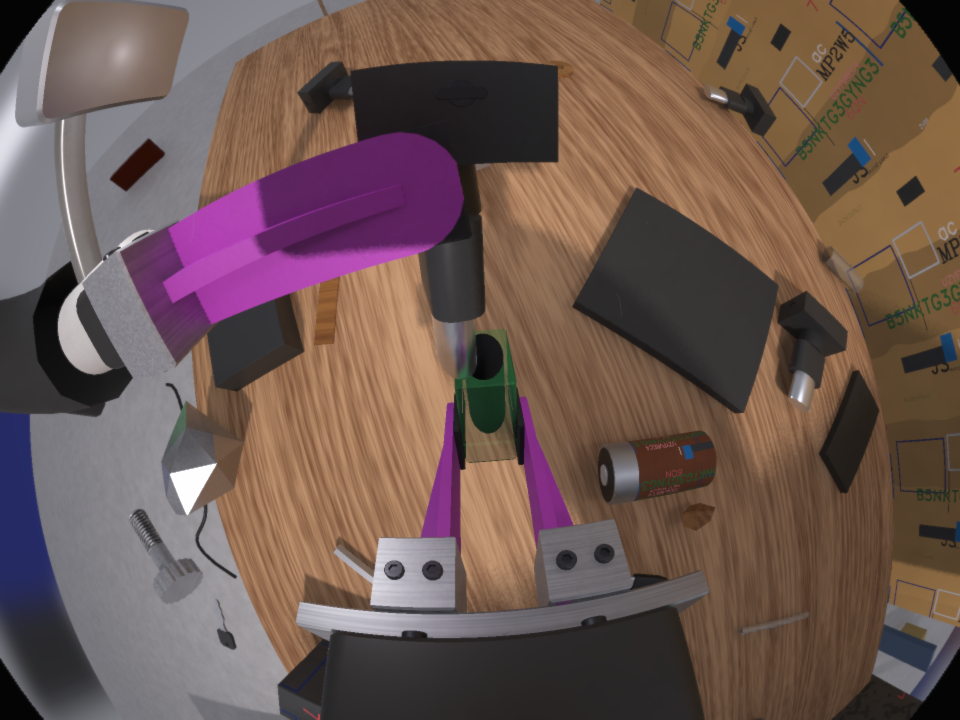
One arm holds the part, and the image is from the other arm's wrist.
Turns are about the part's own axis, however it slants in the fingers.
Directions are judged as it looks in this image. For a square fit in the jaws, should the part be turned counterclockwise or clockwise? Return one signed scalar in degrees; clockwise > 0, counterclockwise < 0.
13

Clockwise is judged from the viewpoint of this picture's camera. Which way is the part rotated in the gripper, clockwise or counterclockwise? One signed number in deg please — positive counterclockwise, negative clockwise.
13

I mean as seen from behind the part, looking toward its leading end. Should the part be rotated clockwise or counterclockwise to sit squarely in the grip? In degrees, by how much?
clockwise, 13°

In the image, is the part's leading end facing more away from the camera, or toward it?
away
